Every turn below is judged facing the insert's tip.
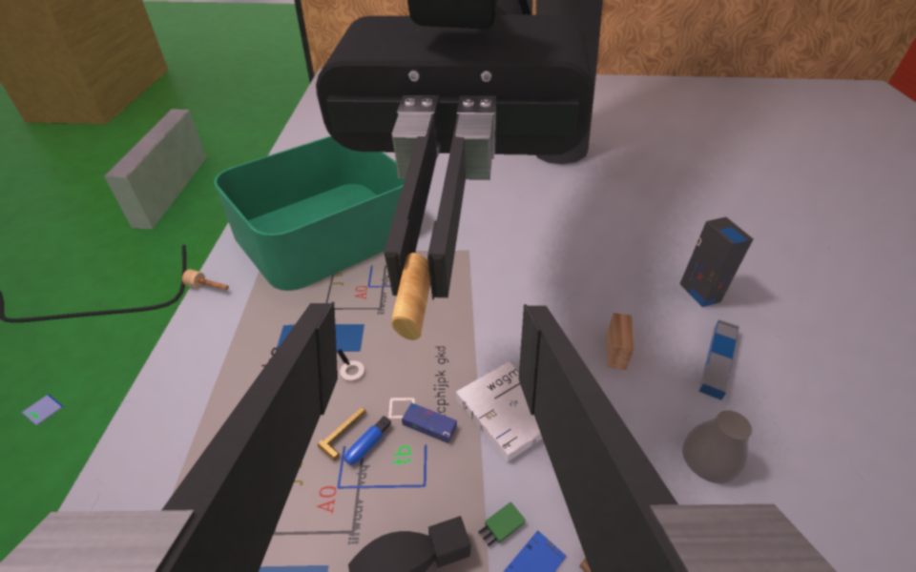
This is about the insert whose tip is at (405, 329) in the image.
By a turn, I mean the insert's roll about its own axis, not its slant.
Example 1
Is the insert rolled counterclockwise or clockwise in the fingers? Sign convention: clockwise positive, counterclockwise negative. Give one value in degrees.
-24.8
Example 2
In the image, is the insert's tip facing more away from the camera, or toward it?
toward
